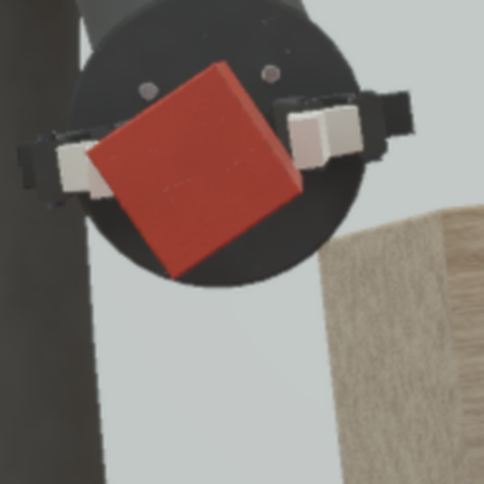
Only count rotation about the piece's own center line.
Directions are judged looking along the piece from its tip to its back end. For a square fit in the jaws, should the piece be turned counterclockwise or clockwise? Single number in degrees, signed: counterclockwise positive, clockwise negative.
-26
